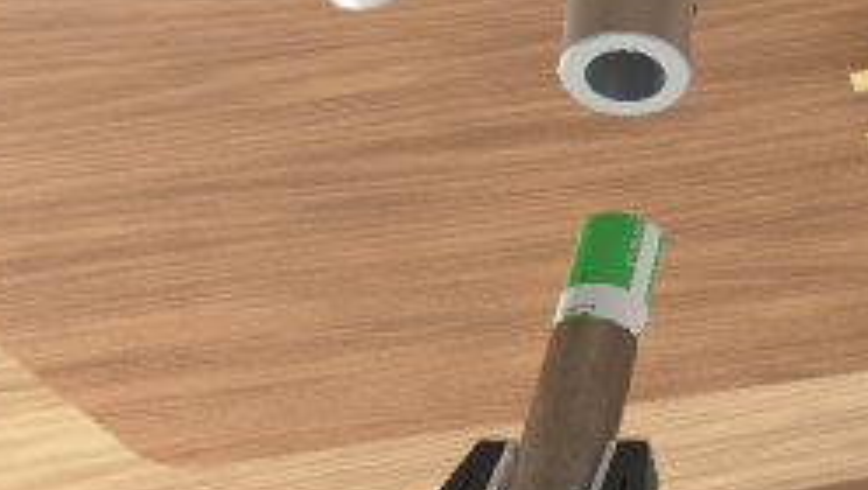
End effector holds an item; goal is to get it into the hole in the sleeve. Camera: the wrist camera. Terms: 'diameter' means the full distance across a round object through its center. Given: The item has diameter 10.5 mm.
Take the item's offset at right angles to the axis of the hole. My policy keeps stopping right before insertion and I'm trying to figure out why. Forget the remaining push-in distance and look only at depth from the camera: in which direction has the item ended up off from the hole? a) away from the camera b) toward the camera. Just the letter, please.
a
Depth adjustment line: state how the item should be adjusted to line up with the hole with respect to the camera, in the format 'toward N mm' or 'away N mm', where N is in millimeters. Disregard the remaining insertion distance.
toward 2.8 mm
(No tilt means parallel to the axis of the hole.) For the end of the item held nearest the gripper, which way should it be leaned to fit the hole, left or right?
right
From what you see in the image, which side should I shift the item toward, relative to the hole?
The left
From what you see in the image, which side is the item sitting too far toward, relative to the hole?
The right
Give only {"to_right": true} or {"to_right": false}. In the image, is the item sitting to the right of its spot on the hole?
{"to_right": true}
